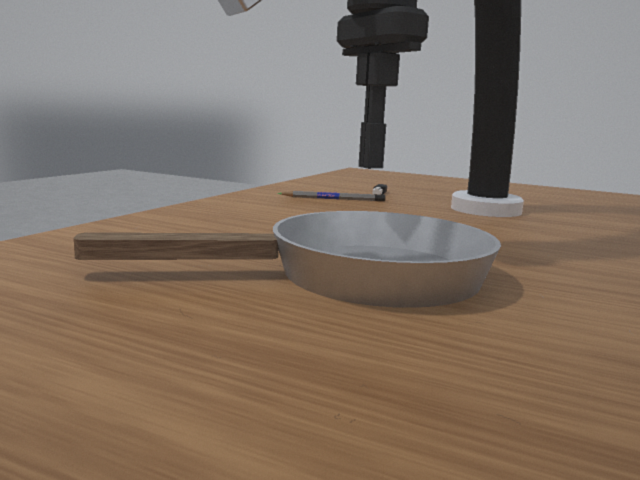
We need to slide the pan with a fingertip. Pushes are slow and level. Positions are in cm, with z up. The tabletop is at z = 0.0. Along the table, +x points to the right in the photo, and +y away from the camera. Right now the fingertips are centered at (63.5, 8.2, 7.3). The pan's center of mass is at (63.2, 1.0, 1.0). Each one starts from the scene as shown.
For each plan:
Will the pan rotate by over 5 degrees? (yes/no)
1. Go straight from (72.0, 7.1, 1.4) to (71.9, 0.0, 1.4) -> yes
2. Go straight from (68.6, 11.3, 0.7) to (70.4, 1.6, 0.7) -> yes
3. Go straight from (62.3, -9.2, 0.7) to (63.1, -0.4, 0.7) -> no
